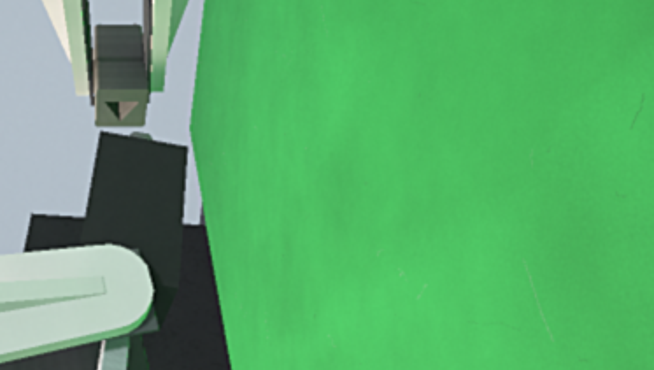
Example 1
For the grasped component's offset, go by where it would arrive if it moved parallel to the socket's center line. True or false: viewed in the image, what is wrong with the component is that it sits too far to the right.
True
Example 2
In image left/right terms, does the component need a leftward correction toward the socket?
Yes
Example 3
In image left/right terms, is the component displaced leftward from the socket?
No
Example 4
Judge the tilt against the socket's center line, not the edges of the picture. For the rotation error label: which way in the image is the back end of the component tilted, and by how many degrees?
Left, 10°
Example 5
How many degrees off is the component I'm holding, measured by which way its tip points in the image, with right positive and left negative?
10°
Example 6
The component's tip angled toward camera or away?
toward
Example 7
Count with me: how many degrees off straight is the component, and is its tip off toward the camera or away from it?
2 degrees, toward the camera.
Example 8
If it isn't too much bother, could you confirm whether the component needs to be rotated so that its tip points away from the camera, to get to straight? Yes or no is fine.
Yes
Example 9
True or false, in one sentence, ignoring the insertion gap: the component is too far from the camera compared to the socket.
False, it is not too far from the camera.
